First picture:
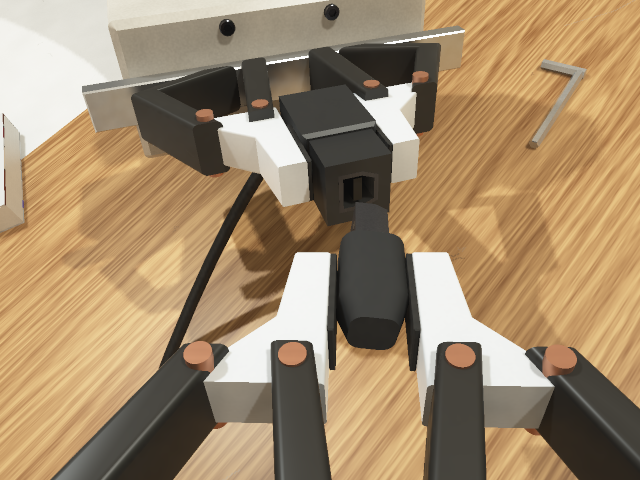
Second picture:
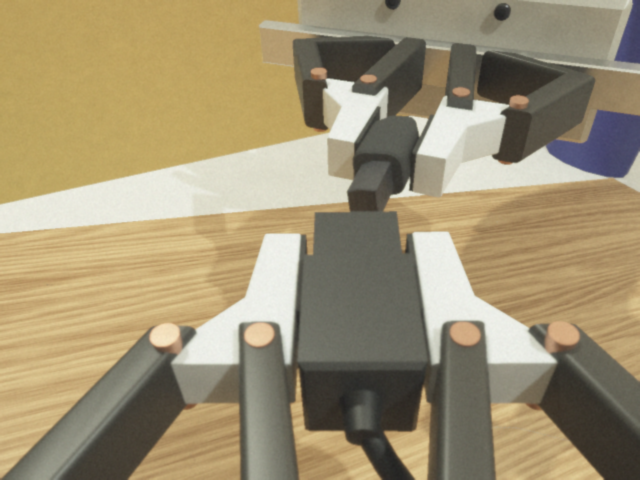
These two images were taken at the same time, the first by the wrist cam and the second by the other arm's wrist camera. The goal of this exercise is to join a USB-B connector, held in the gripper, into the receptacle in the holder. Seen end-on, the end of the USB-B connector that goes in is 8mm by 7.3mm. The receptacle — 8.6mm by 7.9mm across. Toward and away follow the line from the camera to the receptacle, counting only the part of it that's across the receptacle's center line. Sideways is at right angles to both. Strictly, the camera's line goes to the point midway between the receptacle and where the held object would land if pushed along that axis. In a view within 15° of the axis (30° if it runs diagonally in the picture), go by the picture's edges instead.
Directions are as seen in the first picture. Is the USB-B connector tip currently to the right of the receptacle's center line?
No

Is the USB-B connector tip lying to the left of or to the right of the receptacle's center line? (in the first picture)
Left

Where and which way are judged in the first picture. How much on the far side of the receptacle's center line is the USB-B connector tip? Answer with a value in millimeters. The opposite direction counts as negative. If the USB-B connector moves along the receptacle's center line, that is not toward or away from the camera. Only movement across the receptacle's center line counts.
-1.9

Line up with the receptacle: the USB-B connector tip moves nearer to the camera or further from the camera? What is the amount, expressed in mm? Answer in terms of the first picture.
Further, 1.9 mm

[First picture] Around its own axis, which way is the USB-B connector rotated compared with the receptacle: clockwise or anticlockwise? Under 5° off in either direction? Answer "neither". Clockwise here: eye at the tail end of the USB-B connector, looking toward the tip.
Clockwise

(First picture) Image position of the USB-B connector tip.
[369, 217]

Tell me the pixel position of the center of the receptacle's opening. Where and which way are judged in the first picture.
[358, 191]

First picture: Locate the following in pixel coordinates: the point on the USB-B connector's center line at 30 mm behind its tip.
[372, 318]

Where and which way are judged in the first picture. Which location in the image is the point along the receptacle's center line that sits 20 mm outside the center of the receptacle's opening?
[391, 240]

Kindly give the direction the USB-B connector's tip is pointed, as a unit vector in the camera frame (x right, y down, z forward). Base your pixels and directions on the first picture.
[0.05, -0.65, 0.76]

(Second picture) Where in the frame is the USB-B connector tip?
[362, 203]

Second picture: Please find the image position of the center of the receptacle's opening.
[355, 243]

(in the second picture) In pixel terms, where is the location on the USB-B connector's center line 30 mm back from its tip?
[397, 137]

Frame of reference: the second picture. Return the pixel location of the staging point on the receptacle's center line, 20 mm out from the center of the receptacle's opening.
[353, 186]

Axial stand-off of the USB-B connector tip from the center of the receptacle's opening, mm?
12.0 mm

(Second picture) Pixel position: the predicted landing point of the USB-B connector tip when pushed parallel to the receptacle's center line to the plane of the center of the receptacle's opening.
[364, 238]

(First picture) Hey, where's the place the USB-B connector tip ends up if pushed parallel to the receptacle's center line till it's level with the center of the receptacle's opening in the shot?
[351, 188]
